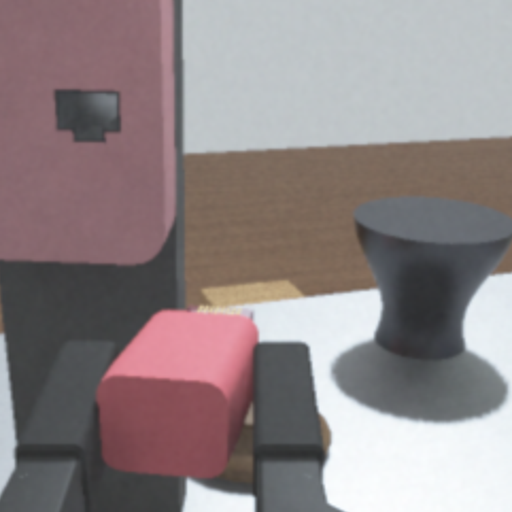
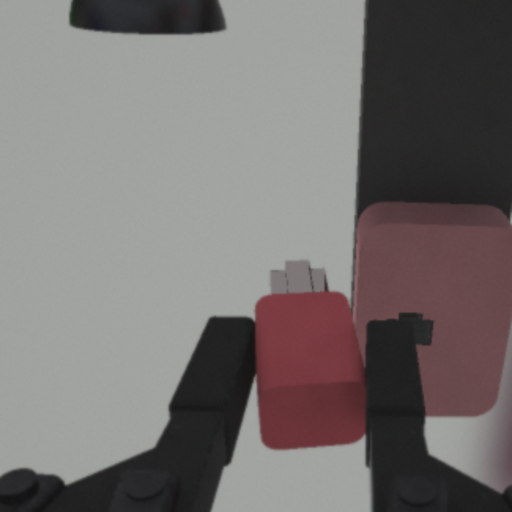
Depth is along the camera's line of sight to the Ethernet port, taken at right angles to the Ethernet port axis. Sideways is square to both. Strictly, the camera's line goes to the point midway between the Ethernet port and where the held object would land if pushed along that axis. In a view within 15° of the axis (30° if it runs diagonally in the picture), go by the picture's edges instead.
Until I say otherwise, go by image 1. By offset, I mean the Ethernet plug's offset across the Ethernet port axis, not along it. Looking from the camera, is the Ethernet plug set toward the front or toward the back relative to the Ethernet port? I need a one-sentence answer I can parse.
It is set toward the back.

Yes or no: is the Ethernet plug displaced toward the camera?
No

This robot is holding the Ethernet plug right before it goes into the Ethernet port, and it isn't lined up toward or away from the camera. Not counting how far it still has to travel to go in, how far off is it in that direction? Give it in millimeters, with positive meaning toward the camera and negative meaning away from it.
-12.6 mm

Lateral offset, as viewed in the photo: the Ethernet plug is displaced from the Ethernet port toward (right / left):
Right

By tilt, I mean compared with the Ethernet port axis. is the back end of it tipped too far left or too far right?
left

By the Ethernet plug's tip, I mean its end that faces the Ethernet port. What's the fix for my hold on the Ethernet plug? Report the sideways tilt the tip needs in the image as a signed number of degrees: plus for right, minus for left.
-8.1°
